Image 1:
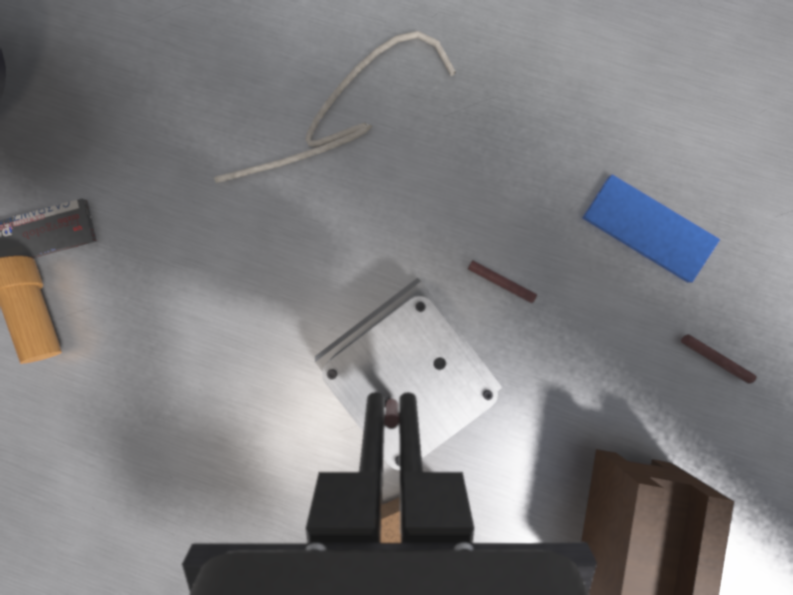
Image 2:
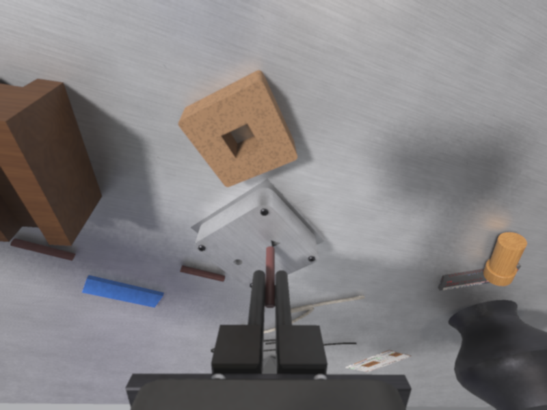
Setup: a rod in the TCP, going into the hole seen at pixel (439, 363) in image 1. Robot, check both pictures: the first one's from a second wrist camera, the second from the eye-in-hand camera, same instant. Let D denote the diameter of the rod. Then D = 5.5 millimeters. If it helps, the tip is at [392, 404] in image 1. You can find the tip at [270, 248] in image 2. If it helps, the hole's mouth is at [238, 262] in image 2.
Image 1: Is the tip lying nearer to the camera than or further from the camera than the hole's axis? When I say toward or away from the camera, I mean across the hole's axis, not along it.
further
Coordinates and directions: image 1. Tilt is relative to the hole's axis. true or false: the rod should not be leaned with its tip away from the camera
true
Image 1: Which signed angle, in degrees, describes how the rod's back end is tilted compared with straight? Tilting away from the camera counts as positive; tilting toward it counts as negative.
-9°
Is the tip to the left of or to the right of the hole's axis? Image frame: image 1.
left
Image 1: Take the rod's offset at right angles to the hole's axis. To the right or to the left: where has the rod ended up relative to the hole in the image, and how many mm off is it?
To the left, 25 mm
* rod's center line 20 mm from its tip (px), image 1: [391, 413]
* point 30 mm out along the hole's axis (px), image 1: [448, 381]
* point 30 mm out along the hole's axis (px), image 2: [233, 302]
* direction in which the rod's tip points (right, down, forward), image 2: [0.00, -0.75, 0.66]
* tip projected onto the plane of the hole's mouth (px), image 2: [270, 244]
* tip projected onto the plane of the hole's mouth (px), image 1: [392, 402]
